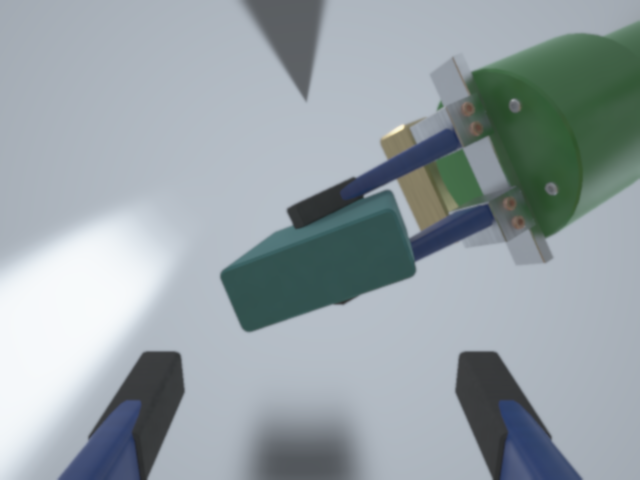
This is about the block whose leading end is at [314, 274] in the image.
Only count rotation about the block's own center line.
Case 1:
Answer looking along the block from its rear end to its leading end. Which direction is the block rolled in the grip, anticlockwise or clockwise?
Anticlockwise

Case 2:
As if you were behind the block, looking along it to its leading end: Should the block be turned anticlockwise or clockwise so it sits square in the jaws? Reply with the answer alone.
Clockwise
